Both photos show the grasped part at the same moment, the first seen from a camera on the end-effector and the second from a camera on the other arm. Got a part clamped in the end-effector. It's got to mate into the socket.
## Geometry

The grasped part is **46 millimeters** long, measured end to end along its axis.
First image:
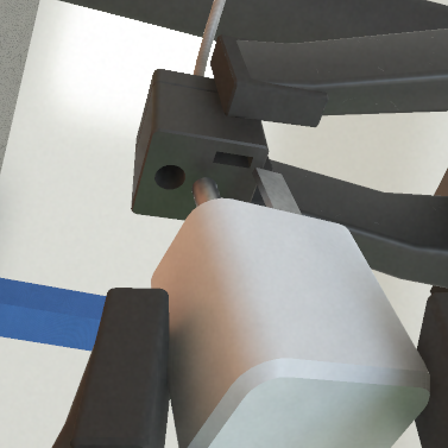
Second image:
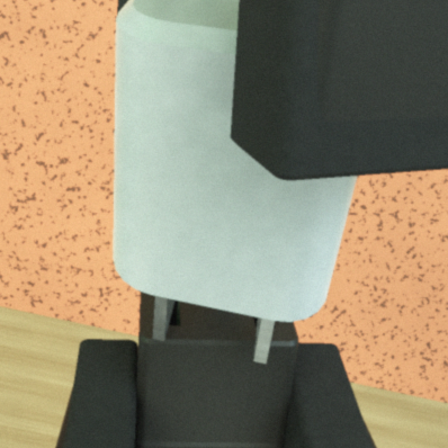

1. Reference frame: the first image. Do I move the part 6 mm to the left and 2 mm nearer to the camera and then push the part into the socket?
No. Swing the part's back end 9° to the left and 3° nearer to the camera, pivoting on its leading end. Turn it 13° anticlockwise, as seen from its back end. Then make that move, and guide it straight in.

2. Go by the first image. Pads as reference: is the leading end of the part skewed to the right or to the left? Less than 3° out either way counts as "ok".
Left

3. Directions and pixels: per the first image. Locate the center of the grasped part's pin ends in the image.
(229, 191)

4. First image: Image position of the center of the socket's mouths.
(199, 181)

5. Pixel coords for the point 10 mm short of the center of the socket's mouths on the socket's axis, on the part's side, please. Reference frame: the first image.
(202, 218)

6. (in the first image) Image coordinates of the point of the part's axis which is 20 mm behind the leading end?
(259, 273)

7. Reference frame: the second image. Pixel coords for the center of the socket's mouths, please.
(212, 282)

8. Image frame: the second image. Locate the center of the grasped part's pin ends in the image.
(217, 300)

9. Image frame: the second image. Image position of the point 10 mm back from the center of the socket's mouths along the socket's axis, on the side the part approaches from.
(216, 223)

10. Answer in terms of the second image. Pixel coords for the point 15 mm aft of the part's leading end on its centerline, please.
(228, 215)

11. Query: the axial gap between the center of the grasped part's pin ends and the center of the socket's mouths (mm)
2

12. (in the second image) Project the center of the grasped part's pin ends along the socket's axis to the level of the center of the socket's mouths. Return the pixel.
(216, 310)

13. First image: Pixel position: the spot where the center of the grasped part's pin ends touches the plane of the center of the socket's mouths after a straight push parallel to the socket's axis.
(228, 185)

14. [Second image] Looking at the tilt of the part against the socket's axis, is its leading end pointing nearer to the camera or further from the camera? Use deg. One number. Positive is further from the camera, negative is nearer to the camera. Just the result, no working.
9

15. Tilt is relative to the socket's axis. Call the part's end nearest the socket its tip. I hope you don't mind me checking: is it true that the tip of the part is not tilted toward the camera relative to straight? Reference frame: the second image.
Yes
